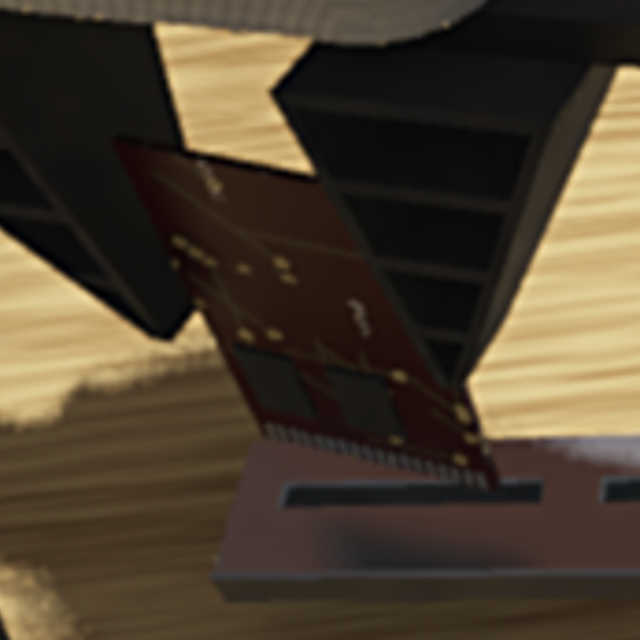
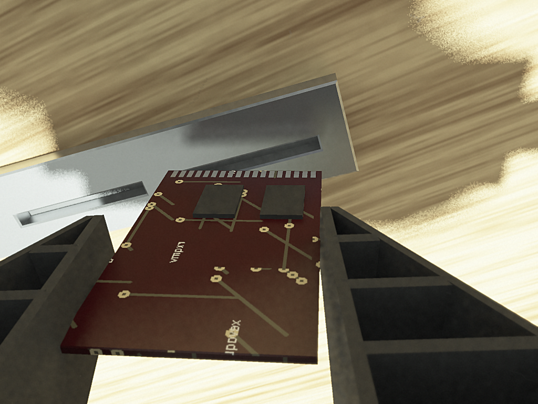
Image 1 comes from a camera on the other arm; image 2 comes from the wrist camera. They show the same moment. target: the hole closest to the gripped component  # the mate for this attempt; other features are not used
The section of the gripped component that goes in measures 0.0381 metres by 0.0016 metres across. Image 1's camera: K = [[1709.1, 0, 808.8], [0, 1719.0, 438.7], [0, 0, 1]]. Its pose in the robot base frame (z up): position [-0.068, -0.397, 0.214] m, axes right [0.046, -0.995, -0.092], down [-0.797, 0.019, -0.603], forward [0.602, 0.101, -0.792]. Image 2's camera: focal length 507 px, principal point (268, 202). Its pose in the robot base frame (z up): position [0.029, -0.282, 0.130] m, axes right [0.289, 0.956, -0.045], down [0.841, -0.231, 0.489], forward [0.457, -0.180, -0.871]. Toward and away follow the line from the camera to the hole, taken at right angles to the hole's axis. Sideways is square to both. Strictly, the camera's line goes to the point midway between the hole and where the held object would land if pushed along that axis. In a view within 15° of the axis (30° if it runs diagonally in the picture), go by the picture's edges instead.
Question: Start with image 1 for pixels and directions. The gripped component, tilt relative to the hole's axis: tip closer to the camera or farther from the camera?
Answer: farther
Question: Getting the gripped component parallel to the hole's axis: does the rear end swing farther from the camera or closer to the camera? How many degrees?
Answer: farther, 2.8°
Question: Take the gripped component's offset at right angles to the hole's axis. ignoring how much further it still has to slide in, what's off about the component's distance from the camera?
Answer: it's too close
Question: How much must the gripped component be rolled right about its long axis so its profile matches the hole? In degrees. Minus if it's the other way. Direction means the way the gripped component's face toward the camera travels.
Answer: 14.3
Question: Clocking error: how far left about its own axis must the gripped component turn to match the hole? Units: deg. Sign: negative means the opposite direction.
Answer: -14.3
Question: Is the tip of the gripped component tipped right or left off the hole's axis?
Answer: left
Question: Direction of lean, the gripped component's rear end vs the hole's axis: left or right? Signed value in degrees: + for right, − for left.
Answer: 1.6
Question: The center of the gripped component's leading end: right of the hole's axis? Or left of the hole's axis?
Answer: left
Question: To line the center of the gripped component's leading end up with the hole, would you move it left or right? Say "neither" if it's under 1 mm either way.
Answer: right
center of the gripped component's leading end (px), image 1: (381, 459)
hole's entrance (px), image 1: (411, 492)
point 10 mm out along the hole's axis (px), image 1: (392, 453)
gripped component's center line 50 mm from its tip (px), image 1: (280, 227)
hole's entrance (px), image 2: (246, 162)
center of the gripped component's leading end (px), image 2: (244, 173)
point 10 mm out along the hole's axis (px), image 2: (242, 179)
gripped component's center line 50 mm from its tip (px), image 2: (199, 306)
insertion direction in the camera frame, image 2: [0.05, -0.49, 0.87]
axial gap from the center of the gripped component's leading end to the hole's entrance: 10.9 mm
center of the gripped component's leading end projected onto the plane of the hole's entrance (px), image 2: (247, 155)
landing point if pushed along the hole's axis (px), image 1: (401, 502)
